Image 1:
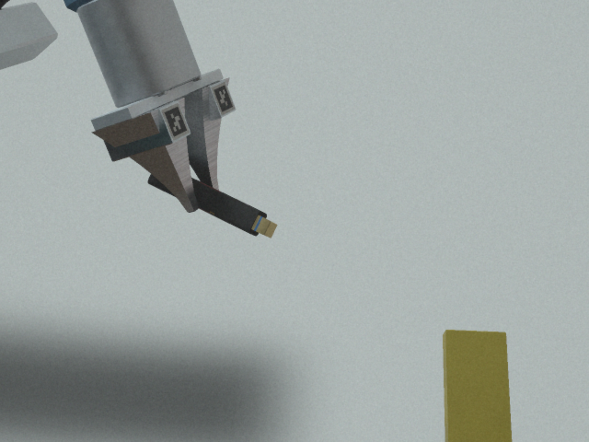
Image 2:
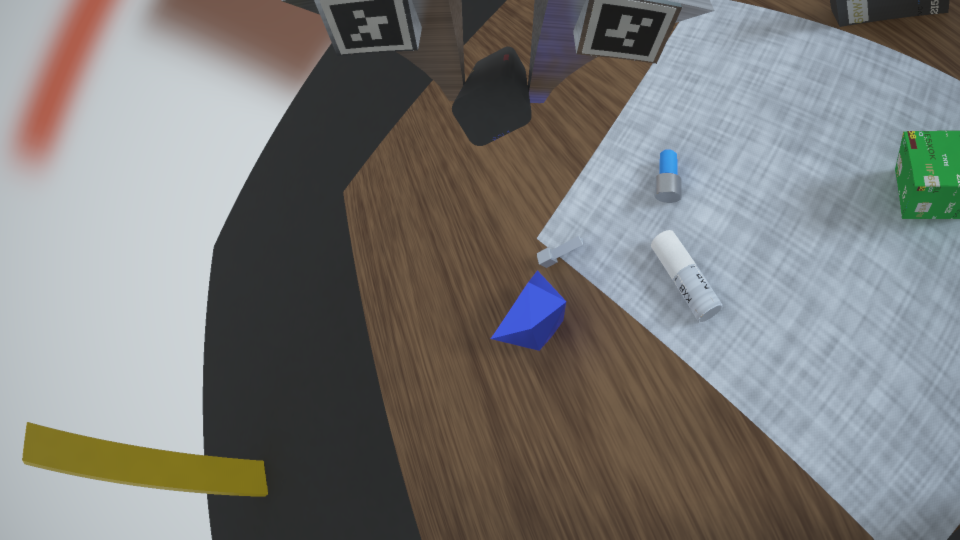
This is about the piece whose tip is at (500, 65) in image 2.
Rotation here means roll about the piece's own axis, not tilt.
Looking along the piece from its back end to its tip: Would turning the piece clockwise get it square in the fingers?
yes

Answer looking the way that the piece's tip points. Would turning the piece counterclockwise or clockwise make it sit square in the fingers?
clockwise

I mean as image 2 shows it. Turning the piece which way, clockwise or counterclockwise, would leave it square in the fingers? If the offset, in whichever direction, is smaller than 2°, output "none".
clockwise

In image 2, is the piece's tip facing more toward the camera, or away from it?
away

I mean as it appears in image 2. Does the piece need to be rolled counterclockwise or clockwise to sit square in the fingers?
clockwise
